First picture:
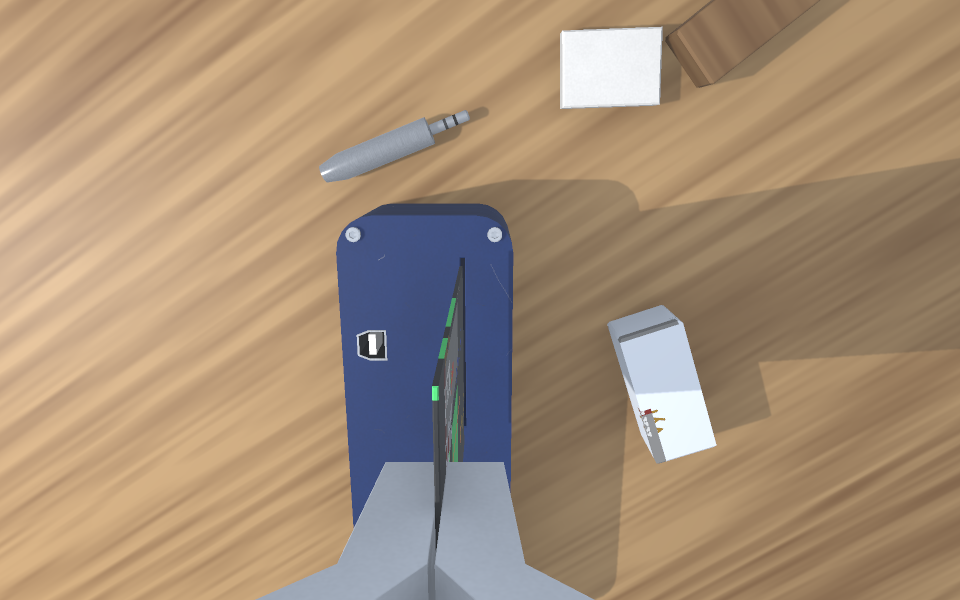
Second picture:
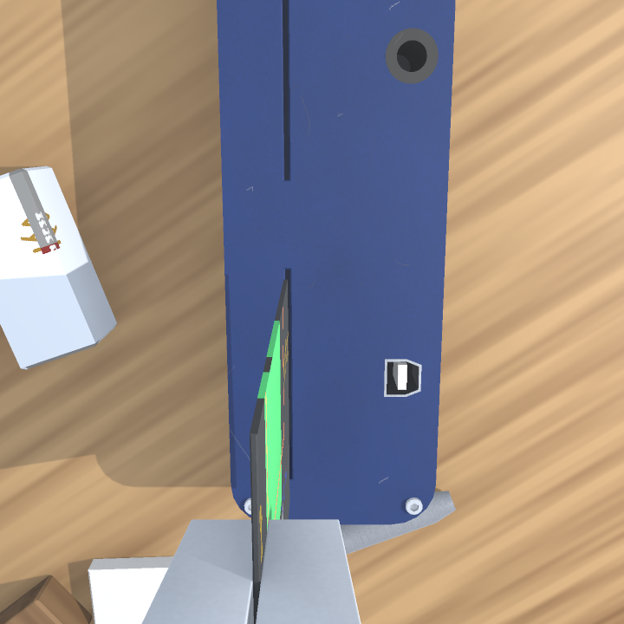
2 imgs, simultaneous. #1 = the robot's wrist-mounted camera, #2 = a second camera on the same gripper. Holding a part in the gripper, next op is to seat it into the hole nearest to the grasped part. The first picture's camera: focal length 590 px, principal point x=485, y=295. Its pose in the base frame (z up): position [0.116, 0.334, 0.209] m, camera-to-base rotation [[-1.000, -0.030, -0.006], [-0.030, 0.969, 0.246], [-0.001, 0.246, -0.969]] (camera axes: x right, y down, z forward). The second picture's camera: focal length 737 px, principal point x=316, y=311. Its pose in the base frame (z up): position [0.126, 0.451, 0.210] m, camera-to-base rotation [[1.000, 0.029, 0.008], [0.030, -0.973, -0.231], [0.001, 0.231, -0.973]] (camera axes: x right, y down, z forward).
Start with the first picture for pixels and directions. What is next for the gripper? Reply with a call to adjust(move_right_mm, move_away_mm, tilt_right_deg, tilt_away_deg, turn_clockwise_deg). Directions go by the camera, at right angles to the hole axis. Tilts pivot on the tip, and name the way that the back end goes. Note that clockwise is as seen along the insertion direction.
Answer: adjust(0.0, 0.1, 0, 0, 0)
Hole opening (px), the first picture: x=463, y=345
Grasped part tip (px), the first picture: x=461, y=358
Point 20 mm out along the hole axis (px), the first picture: x=460, y=369
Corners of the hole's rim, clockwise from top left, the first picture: x=460, y=261, x=464, y=261, x=466, y=423, x=462, y=423
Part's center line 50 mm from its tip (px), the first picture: x=452, y=441
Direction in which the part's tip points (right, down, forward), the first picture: [0.00, -0.24, 0.97]
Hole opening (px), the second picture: x=288, y=378
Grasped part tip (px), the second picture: x=286, y=394
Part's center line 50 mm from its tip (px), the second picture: x=274, y=499
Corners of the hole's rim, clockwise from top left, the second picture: x=284, y=273, x=290, y=273, x=292, y=476, x=287, y=476
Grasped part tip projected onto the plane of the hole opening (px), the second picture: x=288, y=378
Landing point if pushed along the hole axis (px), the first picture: x=463, y=345
